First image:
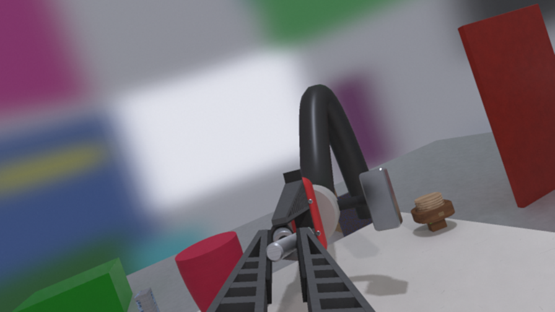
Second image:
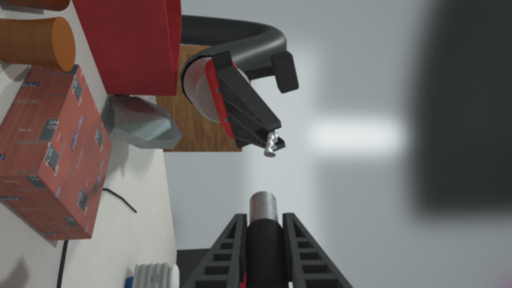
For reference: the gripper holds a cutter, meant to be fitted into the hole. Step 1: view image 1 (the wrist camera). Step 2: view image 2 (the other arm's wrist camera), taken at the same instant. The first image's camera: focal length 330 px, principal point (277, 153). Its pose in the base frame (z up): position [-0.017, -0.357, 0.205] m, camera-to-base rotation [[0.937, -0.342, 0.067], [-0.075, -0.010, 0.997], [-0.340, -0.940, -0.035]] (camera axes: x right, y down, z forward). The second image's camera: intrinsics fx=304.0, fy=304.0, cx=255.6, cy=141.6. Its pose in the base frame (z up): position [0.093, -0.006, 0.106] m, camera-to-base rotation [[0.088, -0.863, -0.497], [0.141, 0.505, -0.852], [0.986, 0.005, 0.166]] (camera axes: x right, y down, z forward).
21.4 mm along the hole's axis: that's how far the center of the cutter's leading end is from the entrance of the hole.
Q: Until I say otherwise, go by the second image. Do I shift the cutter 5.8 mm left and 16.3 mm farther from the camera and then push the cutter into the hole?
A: No. Swing the cutter's tail end 5 deg left and 17 deg closer to the camera, pivoting on its leading end. Then make that move, and guide it straight in.

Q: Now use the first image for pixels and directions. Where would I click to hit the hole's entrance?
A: (284, 241)

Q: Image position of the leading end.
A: (310, 232)

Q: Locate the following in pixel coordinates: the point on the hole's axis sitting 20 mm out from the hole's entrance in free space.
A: (286, 246)

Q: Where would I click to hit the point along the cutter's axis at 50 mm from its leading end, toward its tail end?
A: (292, 242)

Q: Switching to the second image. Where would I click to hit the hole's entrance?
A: (262, 200)

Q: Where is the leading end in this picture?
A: (269, 154)

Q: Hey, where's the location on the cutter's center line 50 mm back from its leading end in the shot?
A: (272, 136)

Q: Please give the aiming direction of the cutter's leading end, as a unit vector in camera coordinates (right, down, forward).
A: [-0.09, 0.24, -0.97]

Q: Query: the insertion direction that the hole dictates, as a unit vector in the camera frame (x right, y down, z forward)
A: [0.01, 0.51, -0.86]

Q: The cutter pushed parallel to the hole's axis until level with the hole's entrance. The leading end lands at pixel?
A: (271, 176)

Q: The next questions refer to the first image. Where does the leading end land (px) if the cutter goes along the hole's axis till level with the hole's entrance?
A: (305, 228)
